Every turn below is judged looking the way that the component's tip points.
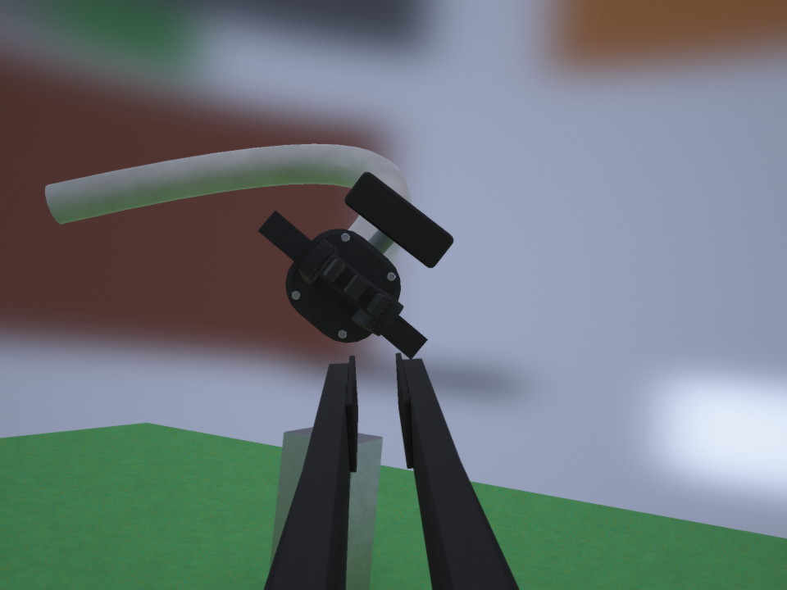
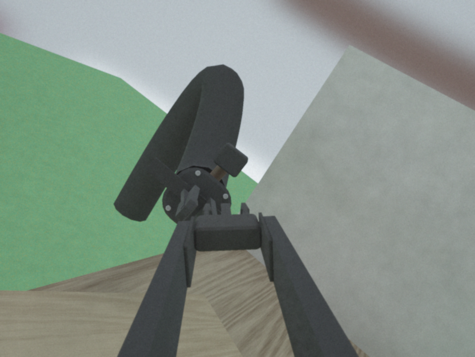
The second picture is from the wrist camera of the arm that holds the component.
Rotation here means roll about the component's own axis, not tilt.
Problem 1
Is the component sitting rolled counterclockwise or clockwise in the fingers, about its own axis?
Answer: clockwise
